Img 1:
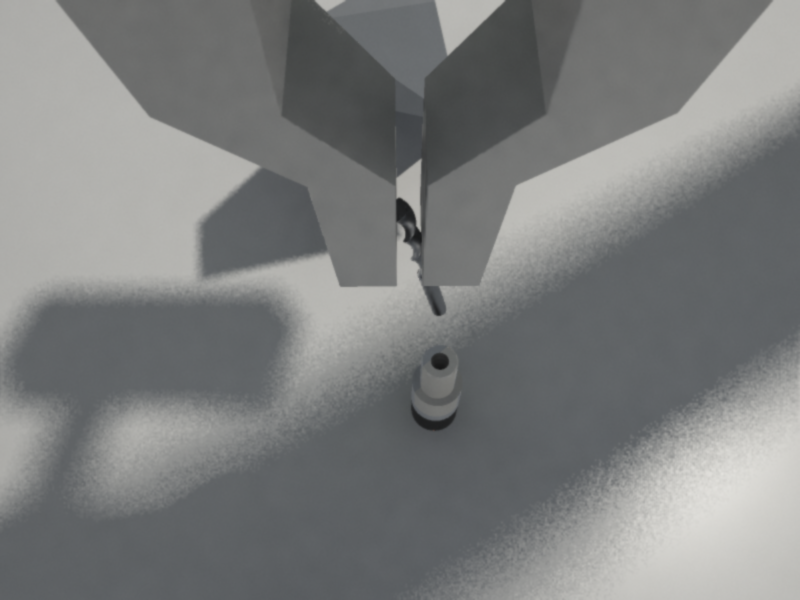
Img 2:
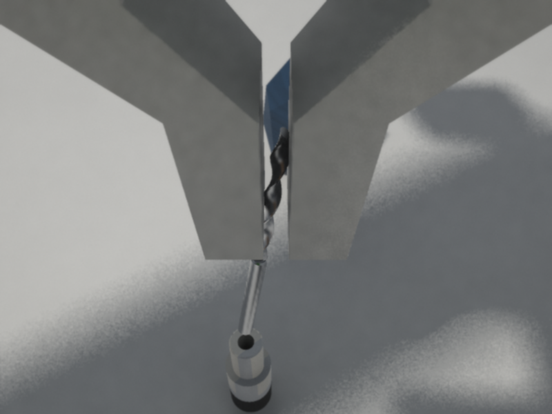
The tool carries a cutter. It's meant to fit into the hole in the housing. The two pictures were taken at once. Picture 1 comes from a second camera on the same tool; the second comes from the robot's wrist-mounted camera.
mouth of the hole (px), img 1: (439, 361)
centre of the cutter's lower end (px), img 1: (439, 309)
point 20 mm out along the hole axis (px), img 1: (444, 326)
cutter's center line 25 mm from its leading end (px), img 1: (424, 270)
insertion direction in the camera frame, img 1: [0.00, 0.45, 0.89]
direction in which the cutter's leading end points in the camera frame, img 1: [0.16, 0.30, 0.94]
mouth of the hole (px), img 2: (245, 341)
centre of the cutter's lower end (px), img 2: (245, 329)
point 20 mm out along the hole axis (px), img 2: (241, 304)
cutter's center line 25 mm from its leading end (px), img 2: (260, 253)
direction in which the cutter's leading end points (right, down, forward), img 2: [-0.16, 0.75, 0.64]
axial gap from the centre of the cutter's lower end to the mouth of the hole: 18 mm
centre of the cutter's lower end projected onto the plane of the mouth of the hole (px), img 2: (248, 361)
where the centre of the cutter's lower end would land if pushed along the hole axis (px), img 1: (435, 341)

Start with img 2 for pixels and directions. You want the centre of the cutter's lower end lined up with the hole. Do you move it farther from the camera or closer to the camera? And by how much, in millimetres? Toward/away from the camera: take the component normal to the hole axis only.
5 mm farther

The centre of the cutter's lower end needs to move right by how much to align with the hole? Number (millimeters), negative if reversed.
0

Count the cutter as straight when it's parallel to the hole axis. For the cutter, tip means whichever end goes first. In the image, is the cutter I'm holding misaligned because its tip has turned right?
No

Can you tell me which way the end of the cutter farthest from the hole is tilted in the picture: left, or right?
Right

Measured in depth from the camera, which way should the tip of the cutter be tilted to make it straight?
Away from the camera

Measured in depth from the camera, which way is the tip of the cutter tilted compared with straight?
Toward the camera
